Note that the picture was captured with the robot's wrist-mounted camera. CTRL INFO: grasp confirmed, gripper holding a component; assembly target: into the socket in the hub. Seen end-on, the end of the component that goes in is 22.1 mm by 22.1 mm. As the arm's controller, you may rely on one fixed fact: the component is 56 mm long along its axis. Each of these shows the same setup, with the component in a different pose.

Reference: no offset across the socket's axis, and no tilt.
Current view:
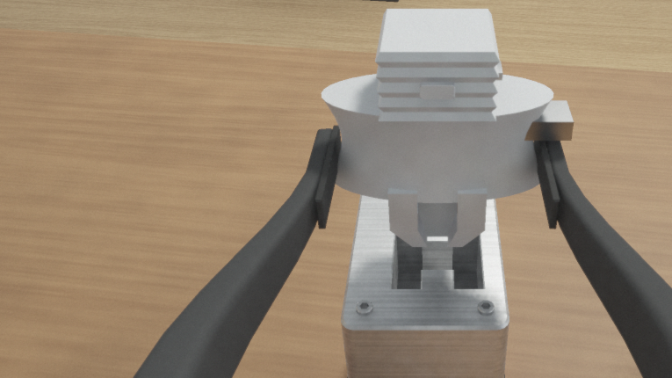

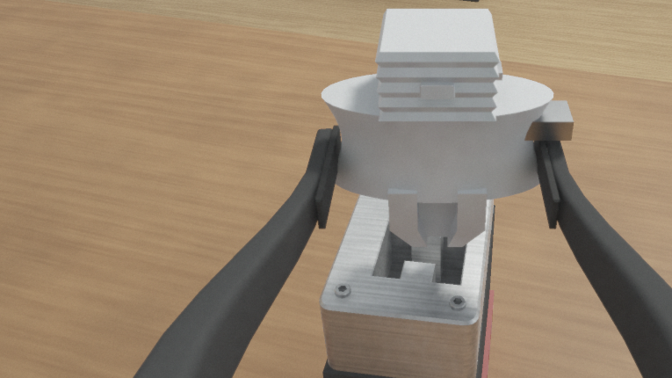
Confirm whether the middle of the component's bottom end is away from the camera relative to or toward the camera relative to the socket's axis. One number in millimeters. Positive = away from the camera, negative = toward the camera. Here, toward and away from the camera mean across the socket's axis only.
-5.0

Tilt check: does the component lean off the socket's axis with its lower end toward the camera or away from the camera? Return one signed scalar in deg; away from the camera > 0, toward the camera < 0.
0

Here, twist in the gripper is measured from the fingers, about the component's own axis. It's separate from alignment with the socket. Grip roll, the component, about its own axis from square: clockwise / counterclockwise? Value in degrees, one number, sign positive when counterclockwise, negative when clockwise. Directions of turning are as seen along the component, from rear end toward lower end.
0

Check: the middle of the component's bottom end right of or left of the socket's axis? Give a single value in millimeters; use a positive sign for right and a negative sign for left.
3.9

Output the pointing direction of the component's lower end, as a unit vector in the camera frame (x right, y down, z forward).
[0.00, 0.84, 0.54]

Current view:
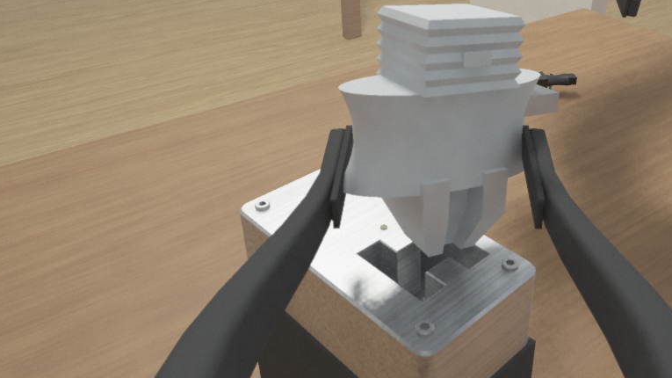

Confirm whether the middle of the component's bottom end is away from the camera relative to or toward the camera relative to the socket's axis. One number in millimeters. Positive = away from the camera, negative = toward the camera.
0.1

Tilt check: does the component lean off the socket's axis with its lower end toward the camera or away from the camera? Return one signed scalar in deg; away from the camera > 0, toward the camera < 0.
-11

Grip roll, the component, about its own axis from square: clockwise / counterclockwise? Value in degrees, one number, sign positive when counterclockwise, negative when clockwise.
30

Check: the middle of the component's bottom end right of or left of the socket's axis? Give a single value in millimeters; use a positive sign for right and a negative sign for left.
3.8

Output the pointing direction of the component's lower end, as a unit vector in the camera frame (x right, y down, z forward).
[-0.04, 0.95, 0.30]

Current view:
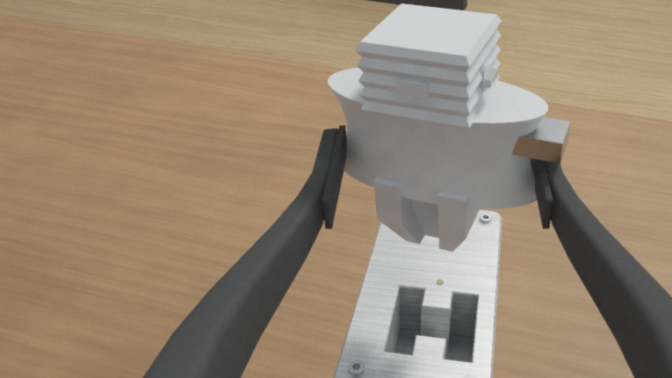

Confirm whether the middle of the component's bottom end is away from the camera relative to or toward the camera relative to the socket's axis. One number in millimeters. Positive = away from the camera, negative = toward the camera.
3.4

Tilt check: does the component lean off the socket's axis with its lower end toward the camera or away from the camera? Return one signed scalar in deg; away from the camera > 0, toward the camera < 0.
0

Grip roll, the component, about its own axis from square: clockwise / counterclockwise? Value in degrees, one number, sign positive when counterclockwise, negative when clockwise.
-20

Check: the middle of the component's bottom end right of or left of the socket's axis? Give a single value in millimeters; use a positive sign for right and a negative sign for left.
0.1

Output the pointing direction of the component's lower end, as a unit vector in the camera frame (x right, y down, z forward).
[0.03, 0.85, 0.53]

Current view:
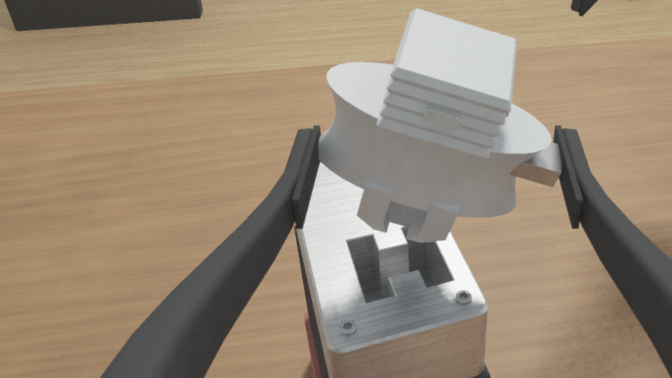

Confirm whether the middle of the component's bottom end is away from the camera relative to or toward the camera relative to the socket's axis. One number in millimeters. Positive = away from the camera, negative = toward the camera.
4.1

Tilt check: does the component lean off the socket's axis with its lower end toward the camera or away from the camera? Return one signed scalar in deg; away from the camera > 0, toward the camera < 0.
12

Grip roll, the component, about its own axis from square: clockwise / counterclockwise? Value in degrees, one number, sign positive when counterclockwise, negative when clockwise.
-8

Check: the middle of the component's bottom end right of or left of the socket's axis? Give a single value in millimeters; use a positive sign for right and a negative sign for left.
1.1

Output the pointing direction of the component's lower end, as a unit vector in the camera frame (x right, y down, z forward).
[-0.25, 0.70, 0.67]

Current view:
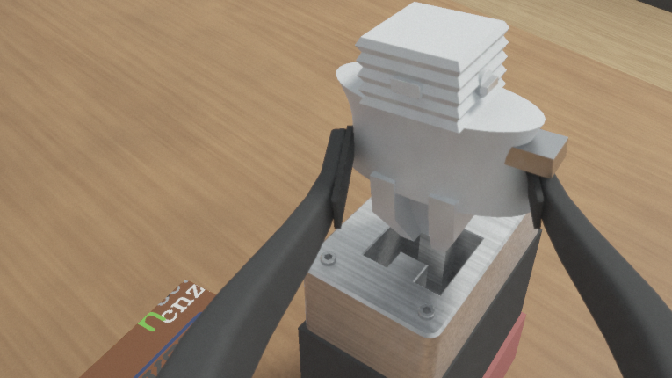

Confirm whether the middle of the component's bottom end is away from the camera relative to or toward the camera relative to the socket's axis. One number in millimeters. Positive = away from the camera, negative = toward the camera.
-0.9

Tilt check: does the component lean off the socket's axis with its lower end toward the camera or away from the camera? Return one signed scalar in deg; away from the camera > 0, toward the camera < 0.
-2

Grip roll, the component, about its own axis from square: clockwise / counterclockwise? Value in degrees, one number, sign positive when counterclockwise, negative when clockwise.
-29

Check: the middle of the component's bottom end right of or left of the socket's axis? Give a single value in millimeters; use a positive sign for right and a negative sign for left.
2.2

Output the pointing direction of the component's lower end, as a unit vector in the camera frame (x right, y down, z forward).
[0.00, 0.84, 0.54]

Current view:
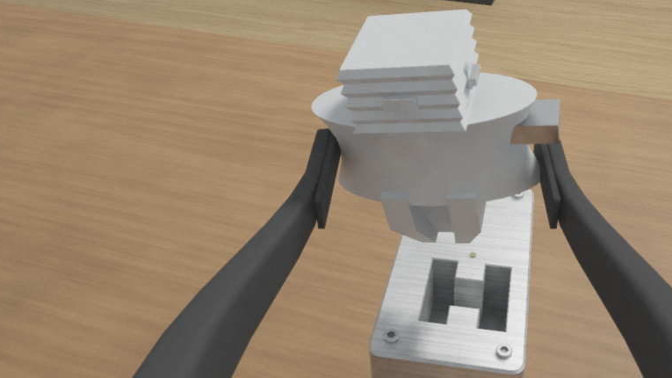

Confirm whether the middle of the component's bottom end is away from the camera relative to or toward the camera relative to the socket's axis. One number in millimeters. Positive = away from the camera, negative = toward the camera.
0.5

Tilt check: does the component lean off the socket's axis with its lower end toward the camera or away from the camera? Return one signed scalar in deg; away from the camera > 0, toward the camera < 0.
5

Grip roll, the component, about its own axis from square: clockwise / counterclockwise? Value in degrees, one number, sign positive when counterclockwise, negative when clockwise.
-11

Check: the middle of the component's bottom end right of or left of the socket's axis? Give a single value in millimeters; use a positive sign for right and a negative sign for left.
-5.1

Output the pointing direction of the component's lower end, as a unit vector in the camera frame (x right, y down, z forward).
[0.17, 0.78, 0.60]

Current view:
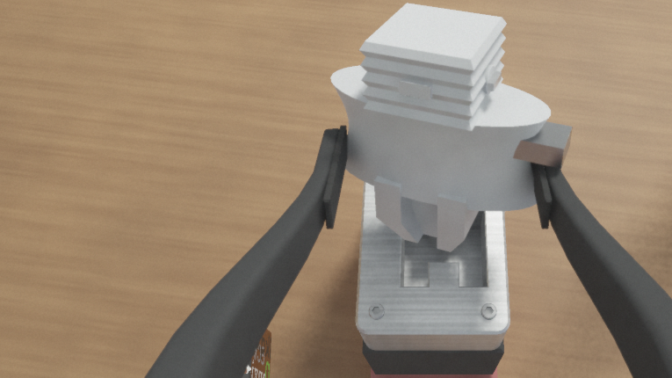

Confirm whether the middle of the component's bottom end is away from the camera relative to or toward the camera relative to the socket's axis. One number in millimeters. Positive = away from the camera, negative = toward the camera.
-0.4

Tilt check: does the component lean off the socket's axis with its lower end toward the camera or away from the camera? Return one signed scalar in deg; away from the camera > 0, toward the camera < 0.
-28

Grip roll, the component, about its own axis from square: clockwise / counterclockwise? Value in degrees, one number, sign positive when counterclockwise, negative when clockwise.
-21

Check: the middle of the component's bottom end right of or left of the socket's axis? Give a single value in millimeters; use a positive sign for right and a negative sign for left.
-2.0

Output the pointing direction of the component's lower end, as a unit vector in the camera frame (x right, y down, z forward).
[0.00, 0.84, 0.54]
